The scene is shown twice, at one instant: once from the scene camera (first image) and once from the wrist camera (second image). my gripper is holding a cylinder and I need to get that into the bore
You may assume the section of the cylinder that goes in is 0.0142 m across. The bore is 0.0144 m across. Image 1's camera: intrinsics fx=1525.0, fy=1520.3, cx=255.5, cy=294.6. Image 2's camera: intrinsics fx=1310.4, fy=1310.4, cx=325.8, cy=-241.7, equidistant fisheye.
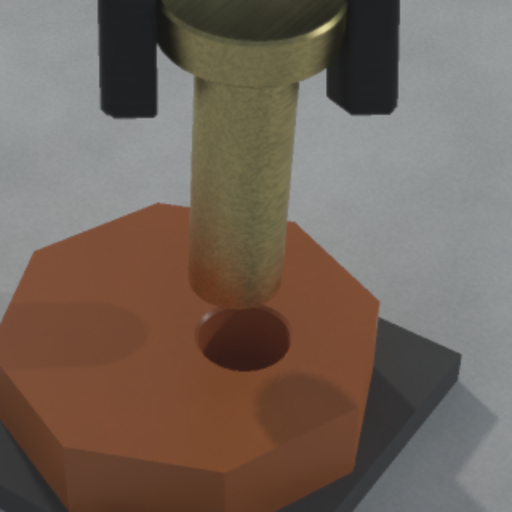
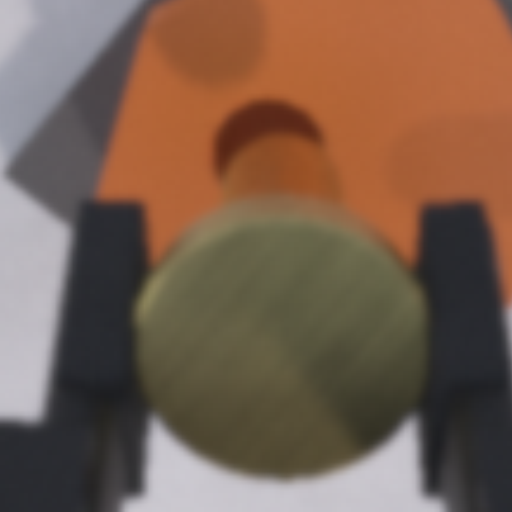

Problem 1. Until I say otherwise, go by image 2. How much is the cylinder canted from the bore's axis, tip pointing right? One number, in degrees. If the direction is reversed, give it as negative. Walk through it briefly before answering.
Tip at (282, 188)
50 mm back along its center line: (282, 349)
If it were straight, that would be at (298, 363)
The difference has a component of 15.0 px left
At about 12.02 px/mm, that's 15.0 / 12.02 = 1.2 mm
Its rear end leans asin(1.2 / 50) = 1° that way, so its tip points right
Answer: 1

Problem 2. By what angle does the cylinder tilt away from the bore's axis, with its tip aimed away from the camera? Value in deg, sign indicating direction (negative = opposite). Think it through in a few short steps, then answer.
If it were straight, the cylinder would be seen about 18° from end-on
It's seen about 16° from end-on
Its rear end leans 18 - 16 = 2° closer to the camera, so its tip points farther from the camera
Answer: 2

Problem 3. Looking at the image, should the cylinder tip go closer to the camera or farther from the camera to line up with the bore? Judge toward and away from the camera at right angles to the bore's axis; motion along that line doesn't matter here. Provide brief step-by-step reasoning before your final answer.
Image 2: tip at (282, 188), bore at (269, 153)
Image 1: tip at (234, 282), bore at (244, 336)
Let g be the gap along the axis, d the offset away from image 2's camera, and s the offset to the right in image 2
s ≈ 1.4 mm
In image 2 it looks 4.4 mm out along the axis: 0.28 g + 0.96 d - 0.01 s = 4.4
In image 1 it looks 8.0 mm out along the axis: 0.72 g + 0.68 d - 0.12 s = 8.0
Solving: g = 9.7 mm, d = 1.8 mm
Answer: Closer

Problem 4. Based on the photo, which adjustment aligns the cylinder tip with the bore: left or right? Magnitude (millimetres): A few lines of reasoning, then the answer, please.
Tip at (282, 188), bore at (269, 153)
Gap along the axis ≈ 9.7 mm
Pushed straight in, it lands at (280, 166)
Its miss has a component of 10.6 px right
Scale that way ≈ 7.88 px/mm
Offset = 10.6 / 7.88 = 1.3 mm
Answer: 1.3 mm left

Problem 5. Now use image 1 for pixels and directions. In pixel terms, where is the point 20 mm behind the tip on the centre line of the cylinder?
(240, 180)

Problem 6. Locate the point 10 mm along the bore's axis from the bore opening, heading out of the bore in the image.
(245, 288)

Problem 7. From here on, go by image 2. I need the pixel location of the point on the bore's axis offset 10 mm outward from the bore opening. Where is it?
(270, 176)

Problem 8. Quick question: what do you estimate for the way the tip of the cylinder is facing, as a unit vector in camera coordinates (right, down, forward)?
[-0.03, 0.05, 1.00]

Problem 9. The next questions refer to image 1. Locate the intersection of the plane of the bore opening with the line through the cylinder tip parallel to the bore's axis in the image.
(233, 329)

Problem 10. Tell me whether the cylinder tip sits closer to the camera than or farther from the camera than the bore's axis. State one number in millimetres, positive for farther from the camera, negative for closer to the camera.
1.5

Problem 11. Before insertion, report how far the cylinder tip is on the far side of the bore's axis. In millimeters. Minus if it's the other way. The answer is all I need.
1.5

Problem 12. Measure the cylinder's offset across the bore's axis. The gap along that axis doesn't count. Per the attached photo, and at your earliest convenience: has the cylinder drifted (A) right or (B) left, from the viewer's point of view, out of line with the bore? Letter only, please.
B

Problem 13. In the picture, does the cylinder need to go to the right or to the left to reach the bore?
It needs to go to the right.
